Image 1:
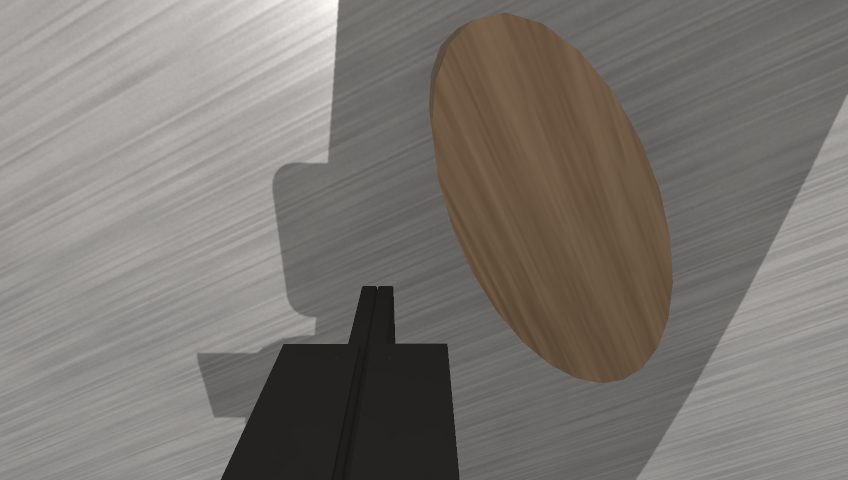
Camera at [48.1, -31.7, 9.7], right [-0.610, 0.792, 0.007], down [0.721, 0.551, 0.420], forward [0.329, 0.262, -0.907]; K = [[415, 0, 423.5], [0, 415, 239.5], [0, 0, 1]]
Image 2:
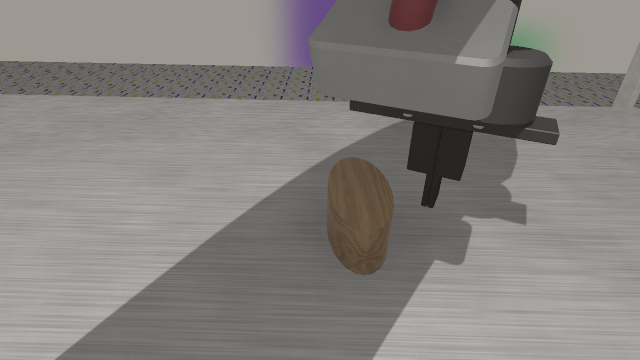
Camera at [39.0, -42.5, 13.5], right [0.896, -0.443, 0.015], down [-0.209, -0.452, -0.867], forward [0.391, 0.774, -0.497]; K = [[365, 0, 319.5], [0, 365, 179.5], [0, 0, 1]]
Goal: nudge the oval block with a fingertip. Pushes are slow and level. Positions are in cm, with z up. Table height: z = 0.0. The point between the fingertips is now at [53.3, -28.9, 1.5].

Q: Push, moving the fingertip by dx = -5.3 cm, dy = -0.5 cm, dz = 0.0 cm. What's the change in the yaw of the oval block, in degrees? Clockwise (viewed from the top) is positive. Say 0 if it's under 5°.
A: 37
